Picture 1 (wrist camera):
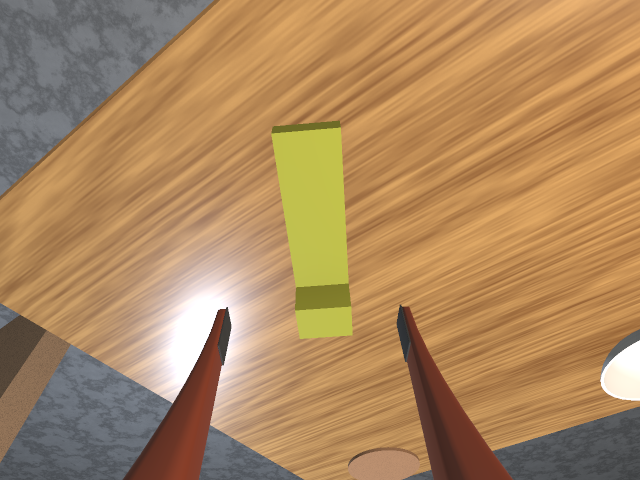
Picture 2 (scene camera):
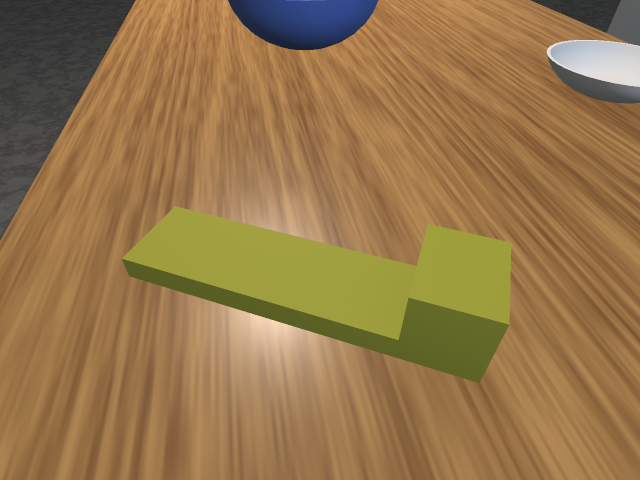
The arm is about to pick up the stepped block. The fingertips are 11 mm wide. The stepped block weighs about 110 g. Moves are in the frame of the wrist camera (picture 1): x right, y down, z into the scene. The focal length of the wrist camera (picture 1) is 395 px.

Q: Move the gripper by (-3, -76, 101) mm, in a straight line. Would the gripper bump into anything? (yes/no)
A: no

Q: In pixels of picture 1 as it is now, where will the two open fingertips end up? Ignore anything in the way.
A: (262, 165) and (362, 164)

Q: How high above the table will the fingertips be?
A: 21 mm

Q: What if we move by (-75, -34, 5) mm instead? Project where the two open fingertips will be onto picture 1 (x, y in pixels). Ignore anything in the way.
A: (38, 226) and (202, 224)

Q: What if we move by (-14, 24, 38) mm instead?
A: (218, 351) and (352, 348)
